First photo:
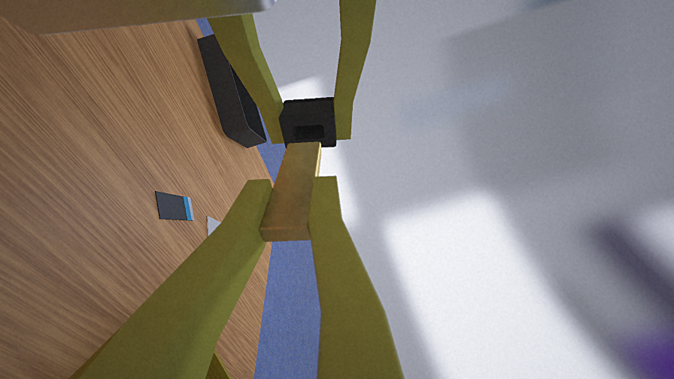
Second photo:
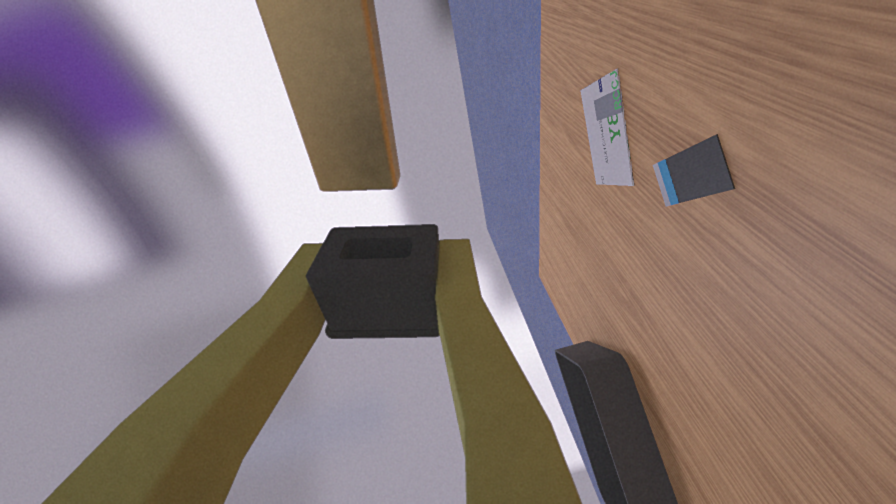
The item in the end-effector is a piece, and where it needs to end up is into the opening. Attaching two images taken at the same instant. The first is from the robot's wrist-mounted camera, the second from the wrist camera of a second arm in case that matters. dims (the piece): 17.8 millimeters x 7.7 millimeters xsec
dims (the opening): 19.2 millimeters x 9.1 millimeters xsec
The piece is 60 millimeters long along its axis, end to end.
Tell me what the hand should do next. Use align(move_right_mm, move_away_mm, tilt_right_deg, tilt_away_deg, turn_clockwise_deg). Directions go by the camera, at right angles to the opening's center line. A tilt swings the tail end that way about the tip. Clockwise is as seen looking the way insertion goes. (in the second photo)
align(0.0, 0.0, 0, 0, 0)
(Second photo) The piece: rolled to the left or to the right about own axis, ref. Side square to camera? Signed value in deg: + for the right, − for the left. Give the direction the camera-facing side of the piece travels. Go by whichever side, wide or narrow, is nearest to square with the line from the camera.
-19
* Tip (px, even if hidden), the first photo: [304, 148]
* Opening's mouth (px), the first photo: [308, 132]
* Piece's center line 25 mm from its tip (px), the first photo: [298, 175]
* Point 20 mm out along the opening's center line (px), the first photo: [304, 149]
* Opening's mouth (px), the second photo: [377, 247]
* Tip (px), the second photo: [361, 184]
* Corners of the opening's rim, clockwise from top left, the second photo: [346, 238], [413, 237], [410, 257], [337, 259]
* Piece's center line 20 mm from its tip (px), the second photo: [338, 89]
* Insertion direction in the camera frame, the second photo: [0.05, 0.77, 0.63]
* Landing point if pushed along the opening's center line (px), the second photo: [377, 247]
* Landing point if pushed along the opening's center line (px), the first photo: [308, 132]
